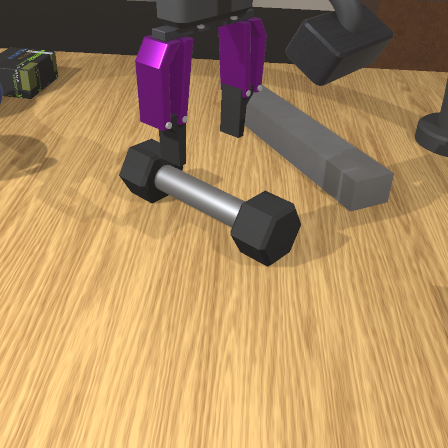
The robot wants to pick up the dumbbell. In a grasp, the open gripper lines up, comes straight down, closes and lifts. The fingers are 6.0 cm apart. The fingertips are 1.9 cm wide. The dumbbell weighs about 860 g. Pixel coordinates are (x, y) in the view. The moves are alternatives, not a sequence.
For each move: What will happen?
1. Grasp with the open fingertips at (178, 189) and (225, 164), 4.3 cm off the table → The fingers miss it, and close on air.
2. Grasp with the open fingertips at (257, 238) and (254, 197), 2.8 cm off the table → A finger hits the dumbbell on the way in.
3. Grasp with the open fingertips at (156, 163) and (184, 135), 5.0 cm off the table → The fingers miss it, and close on air.
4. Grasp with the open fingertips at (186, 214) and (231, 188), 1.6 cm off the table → It's held firmly, and lifts cleanly.
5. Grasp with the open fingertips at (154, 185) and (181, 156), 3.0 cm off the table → It slips out of the fingers as they lift.
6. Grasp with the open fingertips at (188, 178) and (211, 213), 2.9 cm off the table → A finger hits the dumbbell on the way in.
